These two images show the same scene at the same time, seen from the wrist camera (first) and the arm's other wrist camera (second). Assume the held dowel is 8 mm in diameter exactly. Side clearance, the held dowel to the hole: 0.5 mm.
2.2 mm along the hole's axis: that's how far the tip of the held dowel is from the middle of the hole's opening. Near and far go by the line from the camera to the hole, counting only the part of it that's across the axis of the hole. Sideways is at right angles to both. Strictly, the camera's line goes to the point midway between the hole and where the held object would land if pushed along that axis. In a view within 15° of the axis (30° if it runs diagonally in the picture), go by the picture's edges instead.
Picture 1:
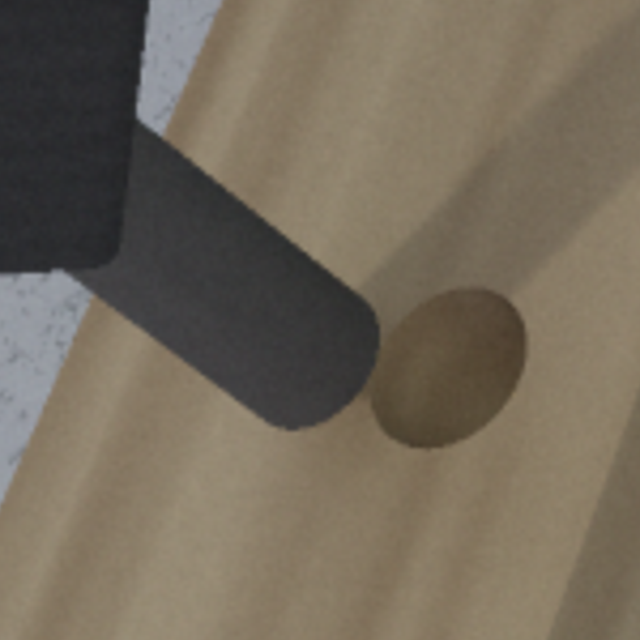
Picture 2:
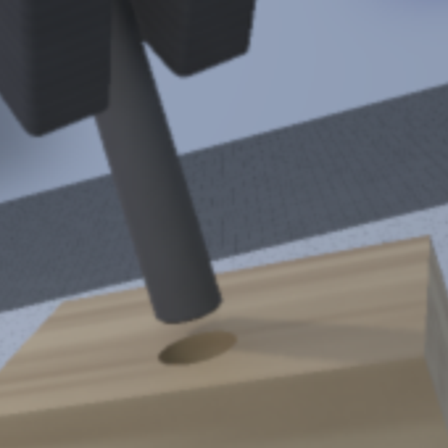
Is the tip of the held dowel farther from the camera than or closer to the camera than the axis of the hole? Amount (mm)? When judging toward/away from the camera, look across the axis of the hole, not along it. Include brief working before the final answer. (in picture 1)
Picture 1: tip at (317, 362), hole at (446, 367)
Picture 2: tip at (189, 311), hole at (197, 347)
Let g be the gap along the axis, d the offset away from picture 1's camera, and s the offset downward in picture 1
s ≈ 3.8 mm
In picture 1 it looks 4.9 mm out along the axis: 0.71 g + 0.71 d - 0.01 s = 4.9
In picture 2 it looks 4.0 mm out along the axis: 0.95 g + 0.24 d + 0.22 s = 4.0
Solving: g = 2.1 mm, d = 4.8 mm
Answer: Farther, 4.8 mm

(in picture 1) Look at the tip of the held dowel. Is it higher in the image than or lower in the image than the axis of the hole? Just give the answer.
Lower
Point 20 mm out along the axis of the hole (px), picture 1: (193, 165)
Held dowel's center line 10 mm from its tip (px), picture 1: (194, 267)
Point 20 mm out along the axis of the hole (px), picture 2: (143, 172)
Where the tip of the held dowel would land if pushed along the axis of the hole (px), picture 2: (195, 329)
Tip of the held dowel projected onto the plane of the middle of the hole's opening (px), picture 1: (343, 382)
